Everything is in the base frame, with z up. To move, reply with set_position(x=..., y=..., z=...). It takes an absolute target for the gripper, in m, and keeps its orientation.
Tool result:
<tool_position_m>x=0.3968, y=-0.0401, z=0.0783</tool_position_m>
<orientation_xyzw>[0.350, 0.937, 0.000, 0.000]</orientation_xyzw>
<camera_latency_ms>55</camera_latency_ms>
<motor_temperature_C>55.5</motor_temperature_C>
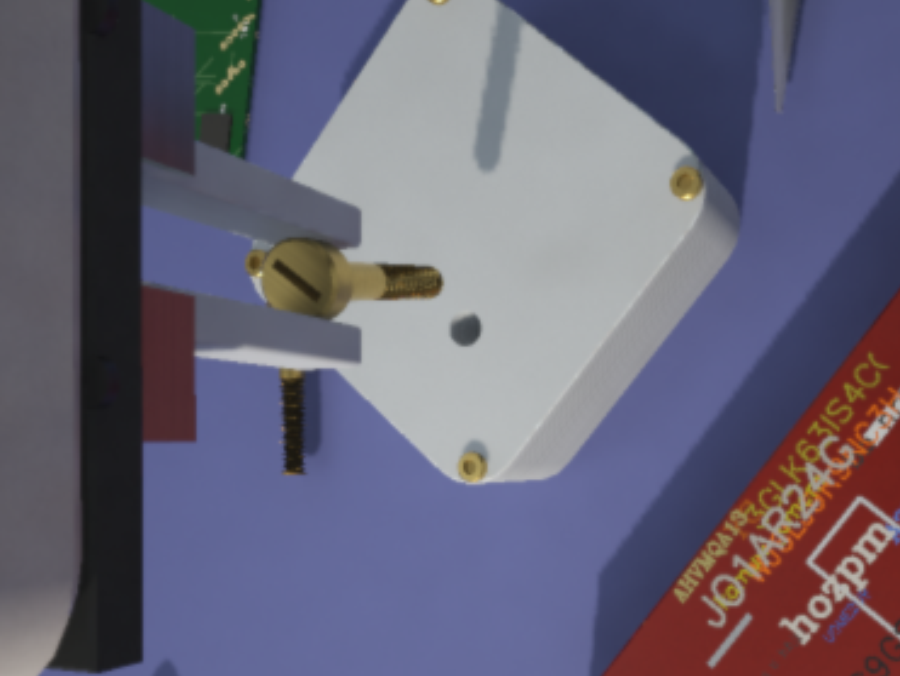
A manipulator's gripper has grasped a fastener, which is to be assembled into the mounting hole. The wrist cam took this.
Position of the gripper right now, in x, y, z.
x=0.3968, y=-0.0401, z=0.0783
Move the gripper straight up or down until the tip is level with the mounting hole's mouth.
set_position(x=0.3968, y=-0.0401, z=0.0612)
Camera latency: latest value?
55 ms
